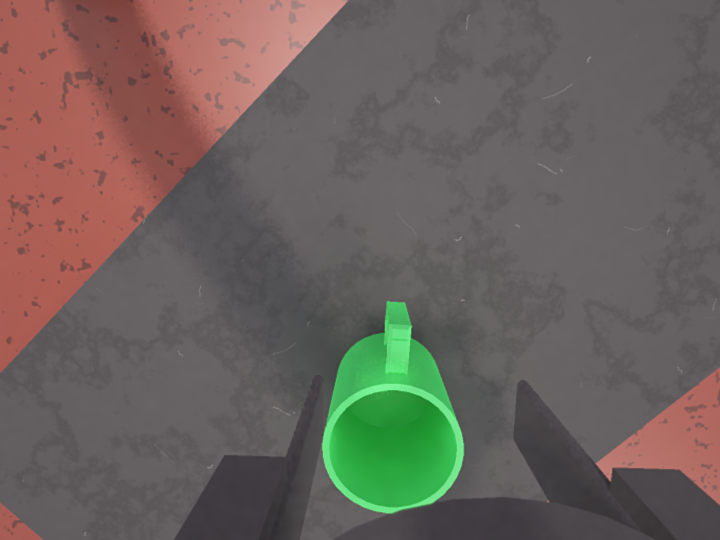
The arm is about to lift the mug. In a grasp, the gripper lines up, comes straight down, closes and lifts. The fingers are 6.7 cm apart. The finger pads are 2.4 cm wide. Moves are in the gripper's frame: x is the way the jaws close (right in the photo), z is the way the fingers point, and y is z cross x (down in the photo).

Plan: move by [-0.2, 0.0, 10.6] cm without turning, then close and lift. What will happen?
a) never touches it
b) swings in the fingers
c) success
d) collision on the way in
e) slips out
c

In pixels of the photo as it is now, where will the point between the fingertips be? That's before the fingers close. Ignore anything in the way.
[396, 323]
